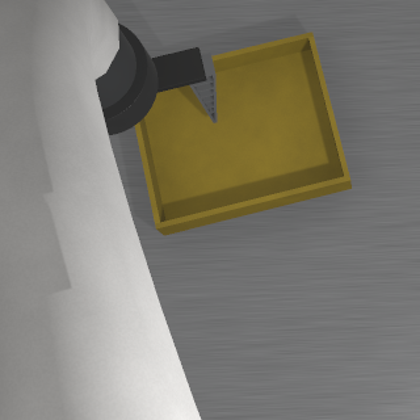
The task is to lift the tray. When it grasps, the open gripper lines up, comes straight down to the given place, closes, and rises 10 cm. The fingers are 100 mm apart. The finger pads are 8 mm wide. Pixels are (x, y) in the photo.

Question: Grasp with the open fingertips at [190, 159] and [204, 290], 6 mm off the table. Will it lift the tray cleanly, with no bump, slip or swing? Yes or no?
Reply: Yes
